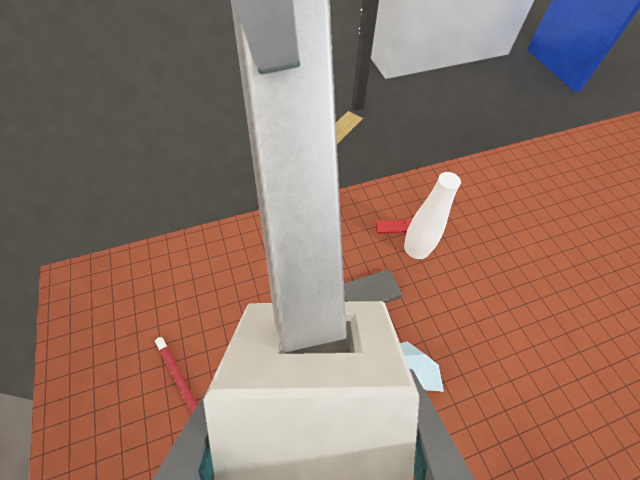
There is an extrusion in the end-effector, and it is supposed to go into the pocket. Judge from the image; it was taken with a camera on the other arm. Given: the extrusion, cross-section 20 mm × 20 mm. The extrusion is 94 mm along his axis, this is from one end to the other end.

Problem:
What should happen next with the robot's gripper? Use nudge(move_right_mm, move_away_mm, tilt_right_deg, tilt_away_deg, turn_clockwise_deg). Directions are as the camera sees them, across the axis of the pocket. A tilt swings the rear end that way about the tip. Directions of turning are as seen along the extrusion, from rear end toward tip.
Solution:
nudge(3.8, -0.5, 3, 4, 15)
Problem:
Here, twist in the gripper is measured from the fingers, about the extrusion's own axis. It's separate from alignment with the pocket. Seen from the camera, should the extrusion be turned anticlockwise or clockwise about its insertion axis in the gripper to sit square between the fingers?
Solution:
Clockwise
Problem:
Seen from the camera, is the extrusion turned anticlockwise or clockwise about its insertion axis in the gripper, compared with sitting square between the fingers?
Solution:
Anticlockwise
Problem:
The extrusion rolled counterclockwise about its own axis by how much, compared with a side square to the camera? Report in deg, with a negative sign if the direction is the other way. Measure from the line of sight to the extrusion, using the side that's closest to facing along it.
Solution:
10
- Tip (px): (308, 327)
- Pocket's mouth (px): (320, 331)
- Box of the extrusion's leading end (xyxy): [273, 306, 347, 352]
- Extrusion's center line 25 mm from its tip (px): (301, 256)
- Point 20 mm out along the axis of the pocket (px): (319, 273)
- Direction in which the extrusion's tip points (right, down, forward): [0.07, 0.93, 0.37]
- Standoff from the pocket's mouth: 0.14 cm
